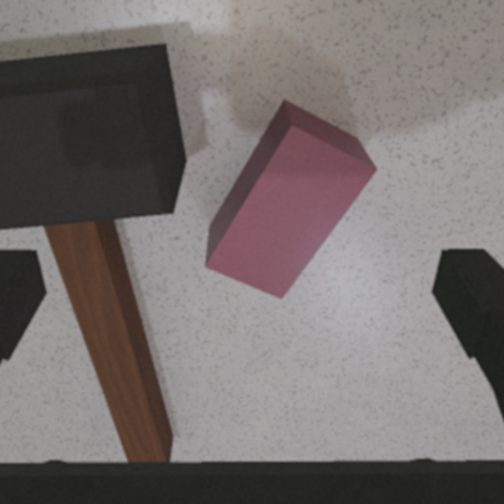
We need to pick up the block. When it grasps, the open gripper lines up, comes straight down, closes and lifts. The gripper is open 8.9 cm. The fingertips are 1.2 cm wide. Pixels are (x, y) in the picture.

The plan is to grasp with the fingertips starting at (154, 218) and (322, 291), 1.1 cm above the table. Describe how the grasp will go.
It's held firmly, and lifts cleanly.
